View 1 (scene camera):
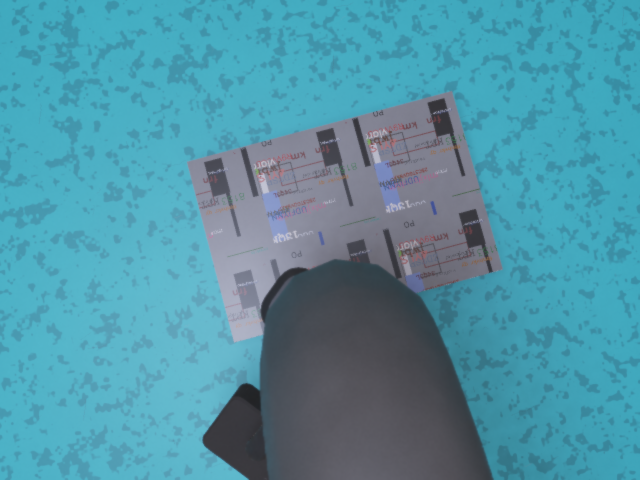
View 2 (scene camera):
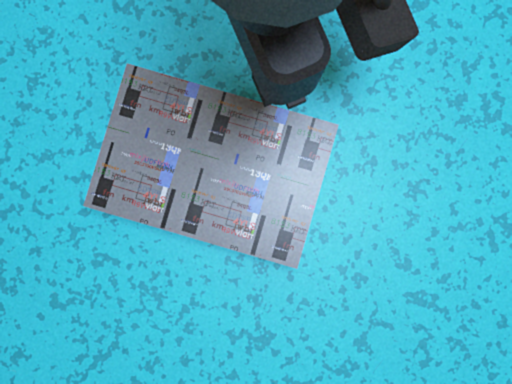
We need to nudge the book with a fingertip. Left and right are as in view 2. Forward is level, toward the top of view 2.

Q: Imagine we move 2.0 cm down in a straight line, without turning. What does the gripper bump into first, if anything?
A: The book
